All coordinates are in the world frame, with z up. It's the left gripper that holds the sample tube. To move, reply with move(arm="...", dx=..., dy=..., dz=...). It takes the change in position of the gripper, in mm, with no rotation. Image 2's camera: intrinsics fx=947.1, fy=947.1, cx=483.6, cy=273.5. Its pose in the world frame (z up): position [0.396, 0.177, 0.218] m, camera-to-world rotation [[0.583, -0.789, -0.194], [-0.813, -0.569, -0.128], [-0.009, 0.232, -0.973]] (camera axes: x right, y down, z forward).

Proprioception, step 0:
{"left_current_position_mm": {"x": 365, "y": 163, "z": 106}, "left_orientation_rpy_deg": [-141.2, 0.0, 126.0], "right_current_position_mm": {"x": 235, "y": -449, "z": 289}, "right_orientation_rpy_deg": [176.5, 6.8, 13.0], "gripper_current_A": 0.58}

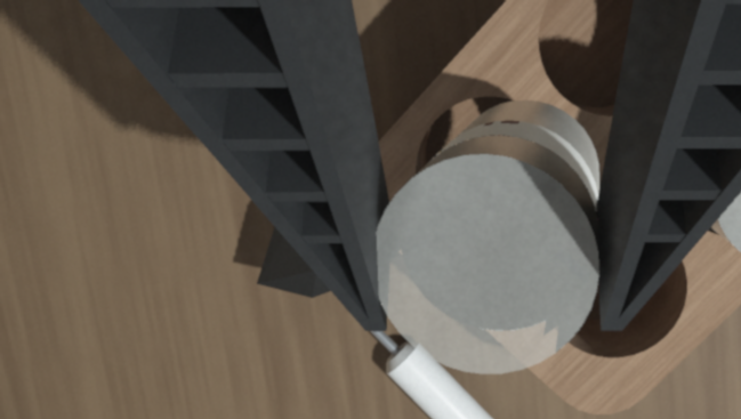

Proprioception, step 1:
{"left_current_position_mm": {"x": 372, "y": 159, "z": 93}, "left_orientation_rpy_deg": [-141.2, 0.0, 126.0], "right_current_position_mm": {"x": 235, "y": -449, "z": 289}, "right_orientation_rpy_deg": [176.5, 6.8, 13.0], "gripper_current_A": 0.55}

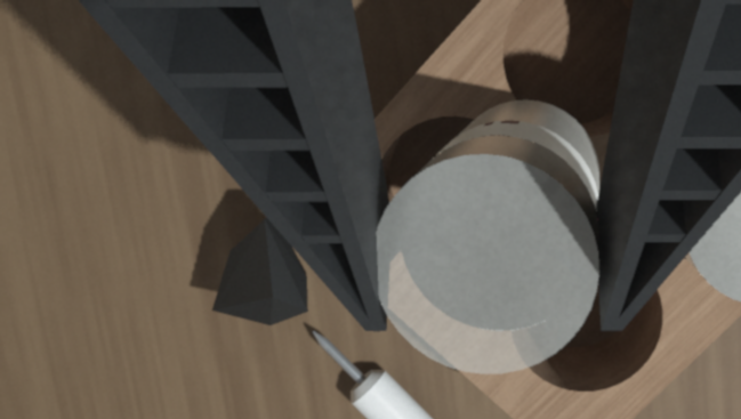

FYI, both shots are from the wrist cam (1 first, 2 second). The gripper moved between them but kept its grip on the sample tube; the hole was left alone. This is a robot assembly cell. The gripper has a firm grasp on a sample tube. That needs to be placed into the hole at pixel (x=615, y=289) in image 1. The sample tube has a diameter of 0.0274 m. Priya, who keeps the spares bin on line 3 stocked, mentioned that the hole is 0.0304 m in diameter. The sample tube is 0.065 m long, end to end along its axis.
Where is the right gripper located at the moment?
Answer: {"x": 235, "y": -449, "z": 289}
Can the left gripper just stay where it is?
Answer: move(arm="left", dx=0, dy=0, dz=0)
